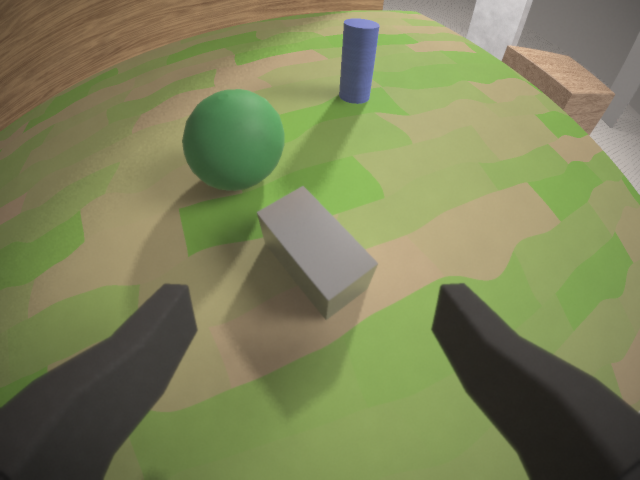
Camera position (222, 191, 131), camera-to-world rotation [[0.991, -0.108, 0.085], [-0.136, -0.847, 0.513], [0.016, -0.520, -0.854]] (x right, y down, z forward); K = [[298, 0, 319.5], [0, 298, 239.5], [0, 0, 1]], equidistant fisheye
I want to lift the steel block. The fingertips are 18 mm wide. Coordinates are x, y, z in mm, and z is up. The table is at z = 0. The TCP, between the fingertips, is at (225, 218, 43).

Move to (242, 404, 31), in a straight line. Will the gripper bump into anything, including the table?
Yes
